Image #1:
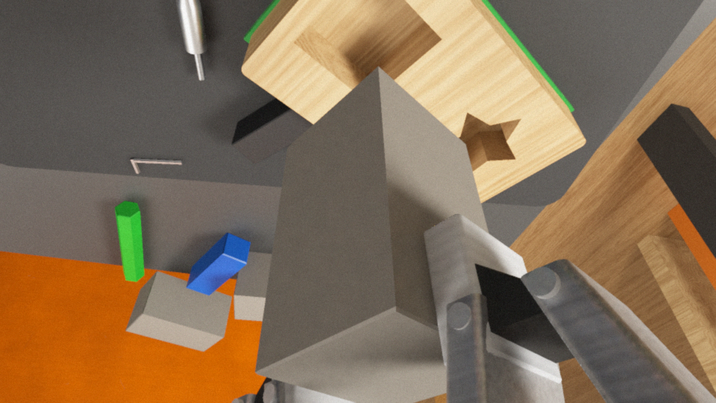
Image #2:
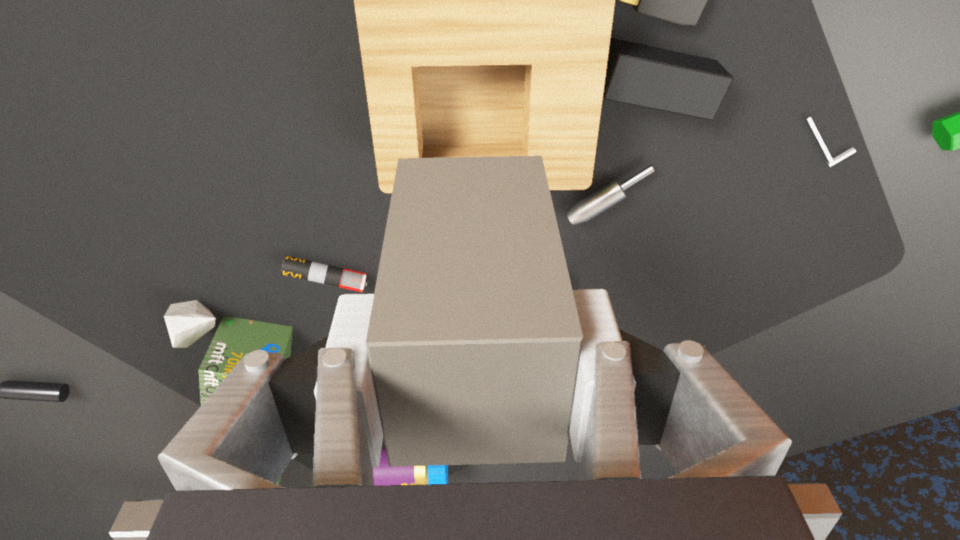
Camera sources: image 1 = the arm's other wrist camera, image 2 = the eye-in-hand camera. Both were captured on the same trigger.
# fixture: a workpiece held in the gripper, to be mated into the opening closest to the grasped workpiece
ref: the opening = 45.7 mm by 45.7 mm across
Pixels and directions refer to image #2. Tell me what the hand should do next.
It's lined up and straight, so slide it straight in.
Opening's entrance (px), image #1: (367, 41)
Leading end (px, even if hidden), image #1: (376, 144)
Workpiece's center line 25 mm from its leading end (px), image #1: (379, 202)
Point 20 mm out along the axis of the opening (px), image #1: (369, 66)
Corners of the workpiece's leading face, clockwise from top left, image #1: (290, 146), (378, 67), (462, 143), (375, 201)
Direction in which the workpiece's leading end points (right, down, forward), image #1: [-0.01, -0.75, 0.66]
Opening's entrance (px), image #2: (472, 122)
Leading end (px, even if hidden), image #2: (471, 216)
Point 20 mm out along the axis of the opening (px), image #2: (473, 144)
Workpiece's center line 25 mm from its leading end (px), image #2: (472, 266)
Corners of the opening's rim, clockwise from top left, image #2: (411, 66), (531, 64), (526, 171), (419, 173)
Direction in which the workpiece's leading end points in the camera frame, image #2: [-0.03, -0.63, 0.78]
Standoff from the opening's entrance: 68.5 mm
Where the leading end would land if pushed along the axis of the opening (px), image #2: (469, 121)
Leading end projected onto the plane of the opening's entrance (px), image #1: (370, 39)

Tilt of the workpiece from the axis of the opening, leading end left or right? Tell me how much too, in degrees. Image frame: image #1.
0.1° right

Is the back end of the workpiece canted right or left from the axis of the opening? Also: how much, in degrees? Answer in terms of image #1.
0.1° left
